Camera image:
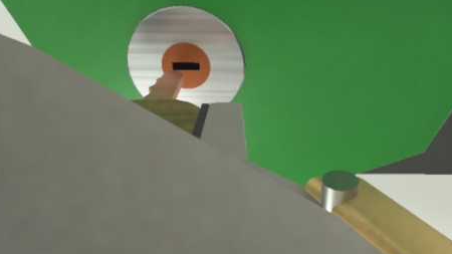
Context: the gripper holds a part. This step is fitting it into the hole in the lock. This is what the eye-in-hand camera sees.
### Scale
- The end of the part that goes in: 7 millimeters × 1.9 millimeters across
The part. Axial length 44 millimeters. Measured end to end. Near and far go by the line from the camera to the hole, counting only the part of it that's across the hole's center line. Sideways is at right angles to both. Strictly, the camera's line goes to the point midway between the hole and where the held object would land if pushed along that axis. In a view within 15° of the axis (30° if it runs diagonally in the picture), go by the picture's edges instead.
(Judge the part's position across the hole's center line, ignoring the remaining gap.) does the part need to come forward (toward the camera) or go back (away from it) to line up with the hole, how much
forward, 1.8 mm

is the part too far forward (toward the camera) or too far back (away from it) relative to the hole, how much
too far back, 1.8 mm

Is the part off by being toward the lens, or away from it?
Away from the lens, 1.8 mm.

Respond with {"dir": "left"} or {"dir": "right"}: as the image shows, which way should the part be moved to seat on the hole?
{"dir": "right"}

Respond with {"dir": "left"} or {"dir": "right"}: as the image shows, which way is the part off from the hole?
{"dir": "left"}

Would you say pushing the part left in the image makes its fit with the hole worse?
Yes
